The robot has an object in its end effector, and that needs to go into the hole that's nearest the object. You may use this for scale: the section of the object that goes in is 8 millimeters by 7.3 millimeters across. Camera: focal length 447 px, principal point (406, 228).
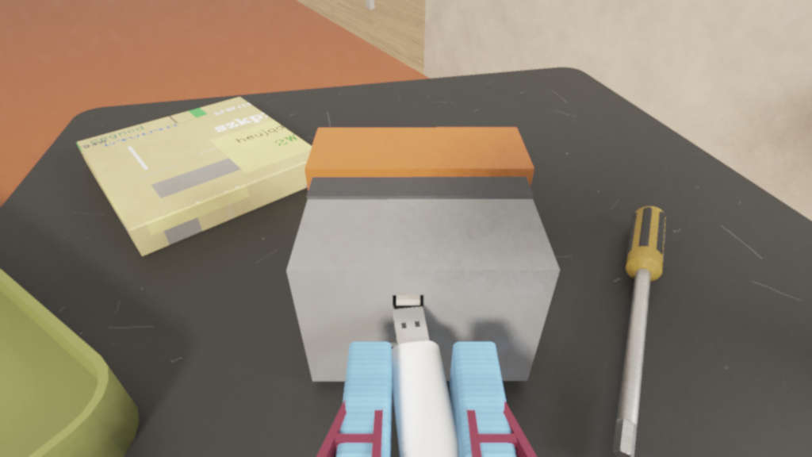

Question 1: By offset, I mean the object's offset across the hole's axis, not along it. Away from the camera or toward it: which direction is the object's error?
Away from the camera.
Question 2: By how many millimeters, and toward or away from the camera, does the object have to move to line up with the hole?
2.4 mm toward the camera.
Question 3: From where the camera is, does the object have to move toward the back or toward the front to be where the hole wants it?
front
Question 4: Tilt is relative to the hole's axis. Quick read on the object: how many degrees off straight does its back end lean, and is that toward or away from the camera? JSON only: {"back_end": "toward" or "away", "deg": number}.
{"back_end": "away", "deg": 3}
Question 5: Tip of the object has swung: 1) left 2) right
1
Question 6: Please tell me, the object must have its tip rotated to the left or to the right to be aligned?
To the right.
